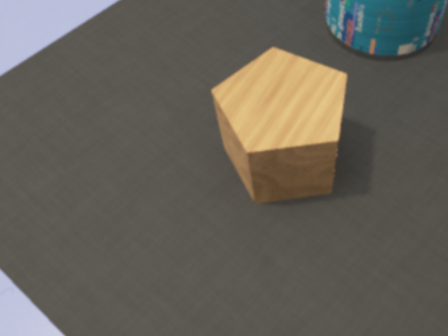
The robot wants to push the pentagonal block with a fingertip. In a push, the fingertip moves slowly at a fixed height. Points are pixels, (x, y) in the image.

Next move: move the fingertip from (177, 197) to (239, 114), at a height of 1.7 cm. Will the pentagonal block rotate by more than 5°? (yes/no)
yes

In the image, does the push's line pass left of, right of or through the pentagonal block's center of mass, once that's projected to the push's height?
Left of it

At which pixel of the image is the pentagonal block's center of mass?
(284, 129)
